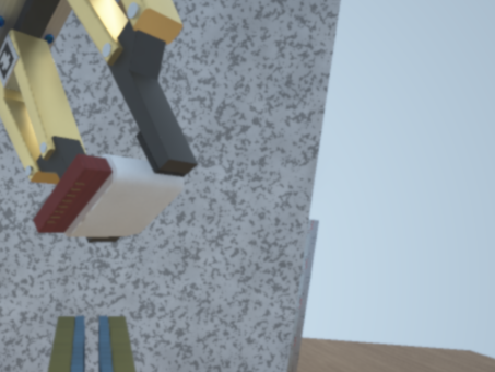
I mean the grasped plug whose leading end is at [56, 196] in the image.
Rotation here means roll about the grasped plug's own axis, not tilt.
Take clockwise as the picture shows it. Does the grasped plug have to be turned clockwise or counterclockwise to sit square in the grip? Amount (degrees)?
Clockwise, 2.5°

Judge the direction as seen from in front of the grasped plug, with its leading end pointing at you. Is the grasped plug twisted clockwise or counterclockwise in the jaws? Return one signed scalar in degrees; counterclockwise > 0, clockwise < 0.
2.5
